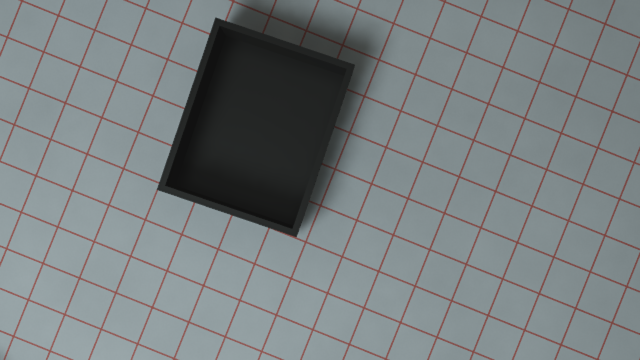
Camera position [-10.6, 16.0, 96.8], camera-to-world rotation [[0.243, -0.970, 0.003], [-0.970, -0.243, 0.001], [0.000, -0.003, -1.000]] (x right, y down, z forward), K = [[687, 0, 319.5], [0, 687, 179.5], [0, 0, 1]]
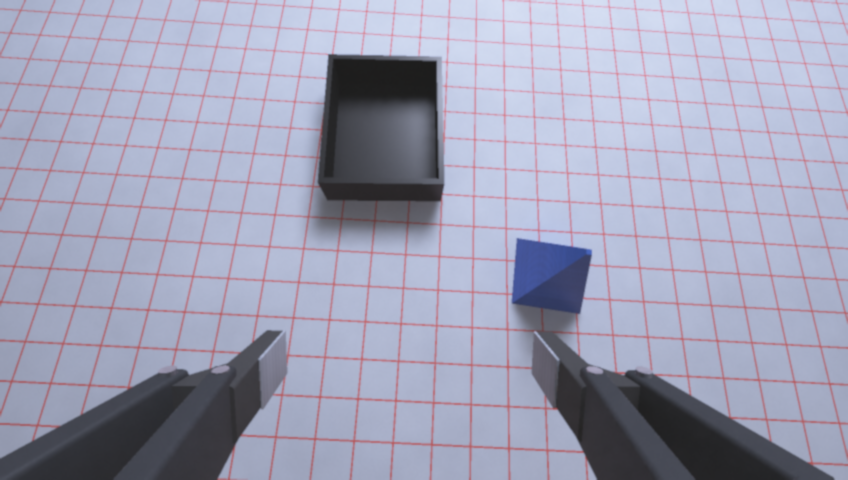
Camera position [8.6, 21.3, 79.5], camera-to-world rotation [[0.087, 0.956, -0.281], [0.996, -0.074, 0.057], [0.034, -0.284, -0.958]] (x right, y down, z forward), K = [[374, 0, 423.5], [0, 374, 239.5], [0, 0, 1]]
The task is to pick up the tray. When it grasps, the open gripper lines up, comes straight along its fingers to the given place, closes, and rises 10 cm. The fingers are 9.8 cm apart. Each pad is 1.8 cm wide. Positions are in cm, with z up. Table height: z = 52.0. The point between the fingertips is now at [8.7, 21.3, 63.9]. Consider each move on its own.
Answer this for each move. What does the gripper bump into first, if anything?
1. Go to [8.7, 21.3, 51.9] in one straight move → The table
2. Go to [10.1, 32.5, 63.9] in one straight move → Nothing
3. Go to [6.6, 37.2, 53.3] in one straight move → The pyramid
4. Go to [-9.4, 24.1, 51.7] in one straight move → The tray
